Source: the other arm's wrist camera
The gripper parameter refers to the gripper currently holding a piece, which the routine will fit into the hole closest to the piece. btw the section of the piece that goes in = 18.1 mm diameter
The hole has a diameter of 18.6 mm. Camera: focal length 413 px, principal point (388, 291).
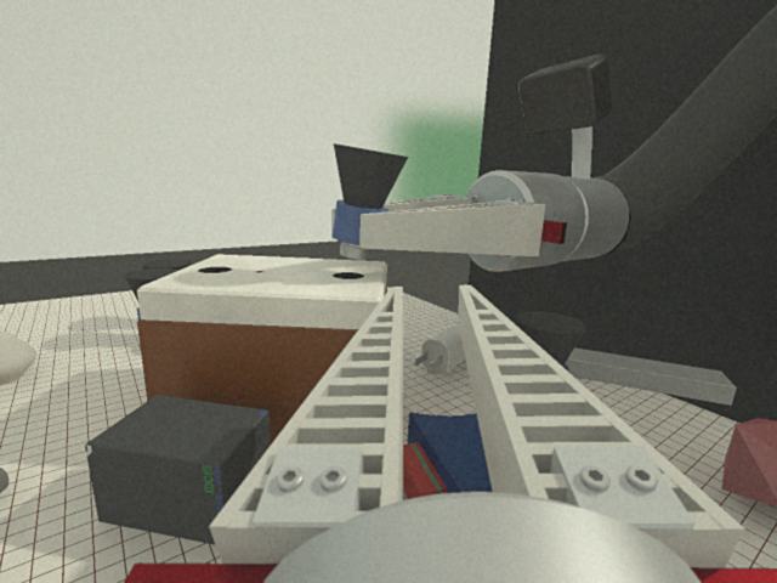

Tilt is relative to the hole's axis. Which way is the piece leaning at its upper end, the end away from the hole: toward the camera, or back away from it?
Toward the camera

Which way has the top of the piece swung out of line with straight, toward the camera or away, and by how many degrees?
Toward the camera, 3.6°

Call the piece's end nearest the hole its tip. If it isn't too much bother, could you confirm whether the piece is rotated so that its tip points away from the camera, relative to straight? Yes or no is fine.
Yes

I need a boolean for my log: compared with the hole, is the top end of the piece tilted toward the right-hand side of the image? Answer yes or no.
yes

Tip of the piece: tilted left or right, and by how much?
Left by 7.3°

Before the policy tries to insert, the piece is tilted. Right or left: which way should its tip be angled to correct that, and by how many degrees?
Right, 7.3 degrees

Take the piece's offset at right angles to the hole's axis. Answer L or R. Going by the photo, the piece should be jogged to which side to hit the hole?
L

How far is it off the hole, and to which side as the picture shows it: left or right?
3.8 mm to the right

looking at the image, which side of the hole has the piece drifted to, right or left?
right
